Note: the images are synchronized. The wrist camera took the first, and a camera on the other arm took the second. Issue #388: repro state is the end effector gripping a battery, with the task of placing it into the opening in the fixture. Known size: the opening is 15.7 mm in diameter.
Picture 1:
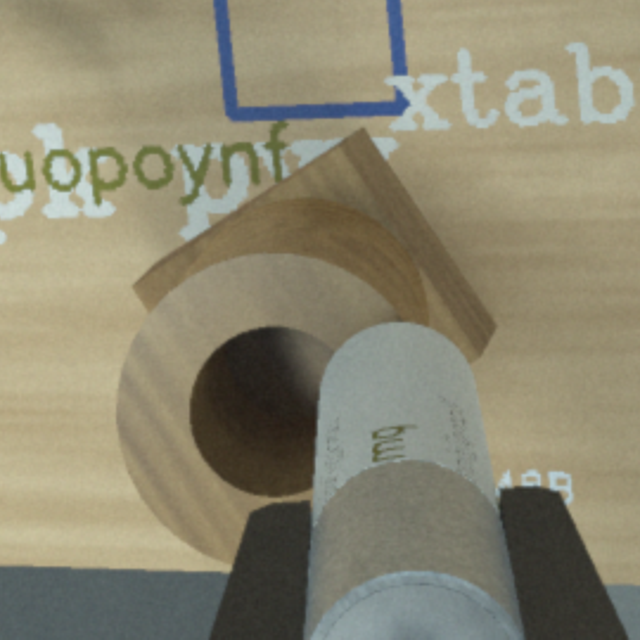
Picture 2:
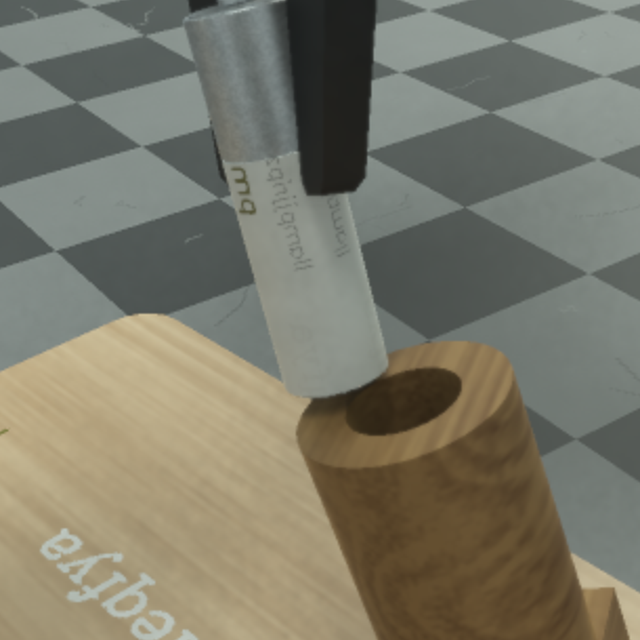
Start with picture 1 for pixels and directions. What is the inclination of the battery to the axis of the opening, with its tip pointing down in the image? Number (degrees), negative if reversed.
-7

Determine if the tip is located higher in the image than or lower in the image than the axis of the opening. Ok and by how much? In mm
1.8 mm higher

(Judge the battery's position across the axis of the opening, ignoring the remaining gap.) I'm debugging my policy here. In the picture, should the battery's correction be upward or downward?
Downward

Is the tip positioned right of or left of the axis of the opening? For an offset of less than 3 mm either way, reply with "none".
right

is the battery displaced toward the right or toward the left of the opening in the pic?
toward the right

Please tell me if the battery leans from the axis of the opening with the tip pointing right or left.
left

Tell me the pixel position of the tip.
[398, 397]

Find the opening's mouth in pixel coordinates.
[273, 411]

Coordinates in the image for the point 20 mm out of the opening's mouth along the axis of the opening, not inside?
[253, 470]

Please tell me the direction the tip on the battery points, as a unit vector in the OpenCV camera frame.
[-0.01, -0.10, 0.99]

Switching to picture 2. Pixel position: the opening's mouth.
[403, 400]

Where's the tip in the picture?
[337, 376]

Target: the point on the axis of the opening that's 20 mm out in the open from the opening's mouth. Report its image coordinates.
[354, 263]

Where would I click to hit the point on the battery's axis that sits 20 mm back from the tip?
[300, 235]

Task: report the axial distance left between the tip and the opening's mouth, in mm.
2.0

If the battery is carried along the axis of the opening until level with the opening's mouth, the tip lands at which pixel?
[342, 388]

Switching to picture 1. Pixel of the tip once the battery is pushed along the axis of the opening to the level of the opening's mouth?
[398, 392]
